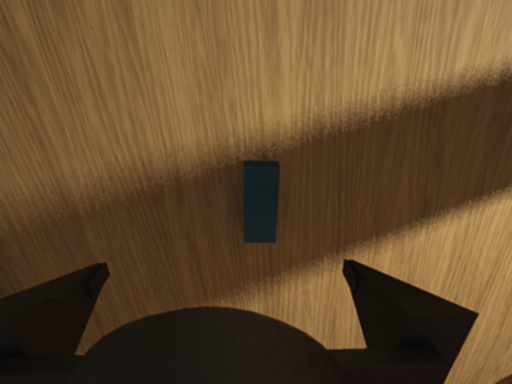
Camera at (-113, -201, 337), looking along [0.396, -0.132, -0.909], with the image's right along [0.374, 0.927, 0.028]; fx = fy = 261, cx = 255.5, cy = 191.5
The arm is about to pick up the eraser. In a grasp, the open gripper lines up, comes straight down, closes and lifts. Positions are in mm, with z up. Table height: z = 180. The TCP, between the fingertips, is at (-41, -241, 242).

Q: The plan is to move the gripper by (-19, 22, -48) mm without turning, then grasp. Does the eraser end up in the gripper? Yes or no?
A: No

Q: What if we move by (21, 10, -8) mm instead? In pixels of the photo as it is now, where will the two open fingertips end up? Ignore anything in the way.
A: (158, 281) and (367, 278)

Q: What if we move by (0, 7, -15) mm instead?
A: (136, 242) and (347, 240)
